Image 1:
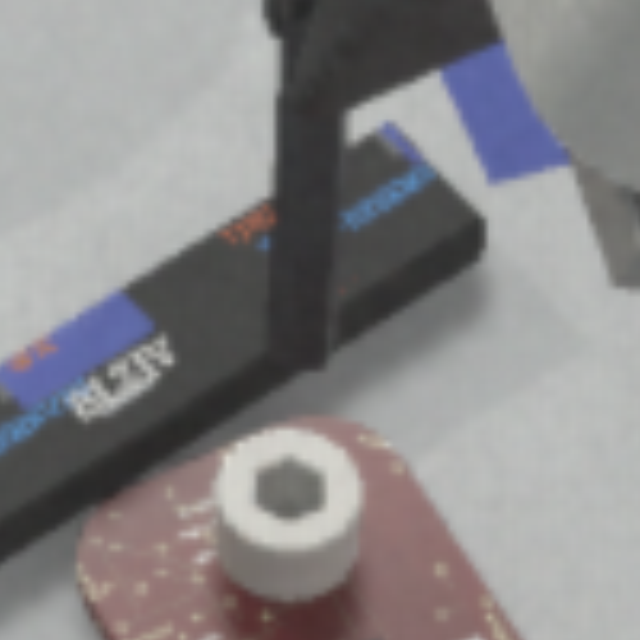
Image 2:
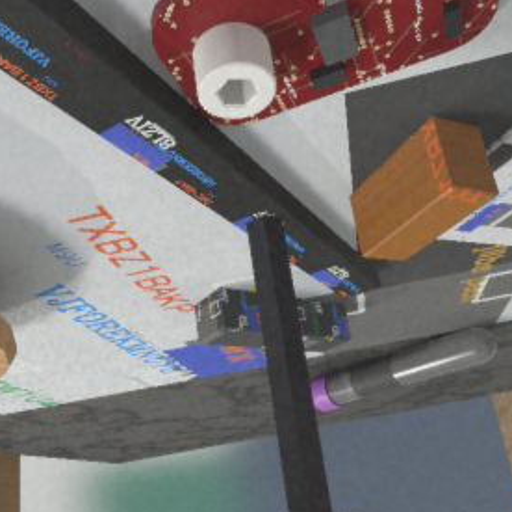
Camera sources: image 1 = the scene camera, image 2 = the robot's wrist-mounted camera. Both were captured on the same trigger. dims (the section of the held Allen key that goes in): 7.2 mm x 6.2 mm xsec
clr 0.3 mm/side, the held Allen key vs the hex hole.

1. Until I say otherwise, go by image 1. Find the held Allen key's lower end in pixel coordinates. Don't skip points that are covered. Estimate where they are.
(300, 348)

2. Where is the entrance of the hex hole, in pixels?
(288, 489)

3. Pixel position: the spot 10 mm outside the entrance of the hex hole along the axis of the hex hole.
(291, 436)

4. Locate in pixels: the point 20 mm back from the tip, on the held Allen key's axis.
(306, 235)

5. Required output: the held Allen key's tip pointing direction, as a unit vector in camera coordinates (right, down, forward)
[0.09, 0.60, 0.80]

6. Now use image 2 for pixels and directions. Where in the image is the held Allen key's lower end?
(264, 223)

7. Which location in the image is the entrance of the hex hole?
(237, 93)

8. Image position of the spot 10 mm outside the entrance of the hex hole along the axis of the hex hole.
(244, 137)

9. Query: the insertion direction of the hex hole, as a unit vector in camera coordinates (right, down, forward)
[-0.14, -0.93, 0.33]

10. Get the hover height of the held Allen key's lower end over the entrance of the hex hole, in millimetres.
28.0

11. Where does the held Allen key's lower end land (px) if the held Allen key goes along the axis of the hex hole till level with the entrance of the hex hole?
(243, 92)

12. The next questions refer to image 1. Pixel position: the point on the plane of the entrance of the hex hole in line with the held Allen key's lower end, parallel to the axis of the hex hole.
(291, 498)

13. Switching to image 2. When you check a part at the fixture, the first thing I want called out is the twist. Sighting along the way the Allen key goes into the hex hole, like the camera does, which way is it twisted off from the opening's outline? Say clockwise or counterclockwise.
clockwise

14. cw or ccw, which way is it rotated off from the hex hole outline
cw

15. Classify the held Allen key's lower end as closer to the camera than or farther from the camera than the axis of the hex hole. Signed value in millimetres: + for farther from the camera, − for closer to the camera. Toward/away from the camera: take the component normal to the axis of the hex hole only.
-0.1

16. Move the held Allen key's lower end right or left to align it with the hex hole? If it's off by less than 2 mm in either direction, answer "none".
none

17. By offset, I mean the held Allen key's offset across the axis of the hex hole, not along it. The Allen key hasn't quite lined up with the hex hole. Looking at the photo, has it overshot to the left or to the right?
It has overshot to the right.
